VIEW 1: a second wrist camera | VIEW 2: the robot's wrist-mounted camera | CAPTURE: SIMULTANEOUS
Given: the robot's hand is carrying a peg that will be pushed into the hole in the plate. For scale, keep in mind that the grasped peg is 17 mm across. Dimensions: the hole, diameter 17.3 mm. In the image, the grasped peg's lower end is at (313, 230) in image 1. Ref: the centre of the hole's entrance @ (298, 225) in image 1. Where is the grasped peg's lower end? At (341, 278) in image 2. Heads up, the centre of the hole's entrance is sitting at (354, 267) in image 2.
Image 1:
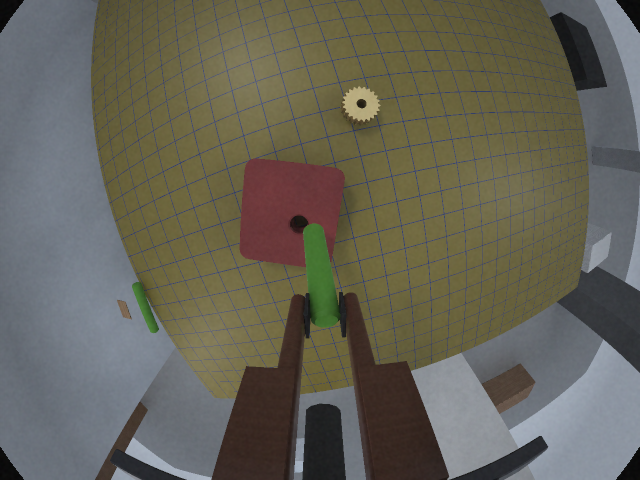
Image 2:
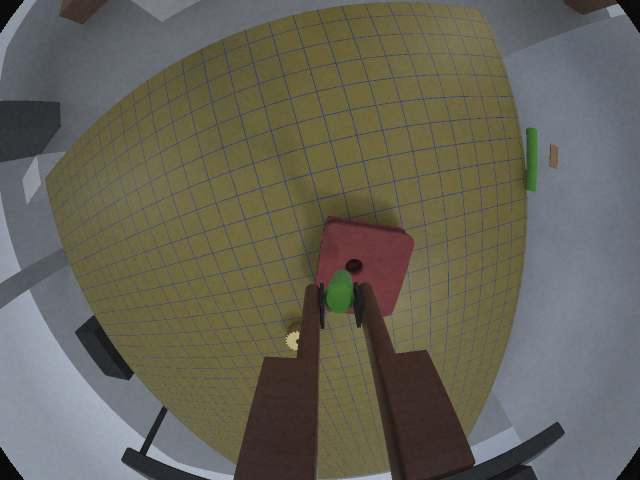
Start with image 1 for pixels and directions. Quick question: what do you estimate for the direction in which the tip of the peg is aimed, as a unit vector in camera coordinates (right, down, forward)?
[-0.10, -0.61, 0.79]

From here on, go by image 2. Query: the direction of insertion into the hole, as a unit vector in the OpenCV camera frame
[0.01, -0.32, 0.95]

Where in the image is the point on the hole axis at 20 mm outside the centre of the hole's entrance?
(356, 276)

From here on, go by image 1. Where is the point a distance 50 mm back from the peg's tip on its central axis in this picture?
(319, 274)

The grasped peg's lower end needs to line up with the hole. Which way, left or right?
left

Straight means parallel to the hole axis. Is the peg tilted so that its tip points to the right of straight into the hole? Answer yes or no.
no

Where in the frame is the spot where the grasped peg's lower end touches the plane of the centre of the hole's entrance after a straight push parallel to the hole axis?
(314, 224)

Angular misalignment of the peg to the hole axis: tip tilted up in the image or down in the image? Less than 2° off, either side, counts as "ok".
up

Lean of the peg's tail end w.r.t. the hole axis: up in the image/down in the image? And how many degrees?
down, 20.5°

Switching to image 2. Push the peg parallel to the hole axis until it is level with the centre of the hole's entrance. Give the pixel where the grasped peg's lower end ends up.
(340, 268)

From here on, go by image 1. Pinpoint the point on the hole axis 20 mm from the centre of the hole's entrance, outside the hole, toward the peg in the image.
(296, 230)

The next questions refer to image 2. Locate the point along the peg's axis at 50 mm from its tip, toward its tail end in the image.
(340, 287)
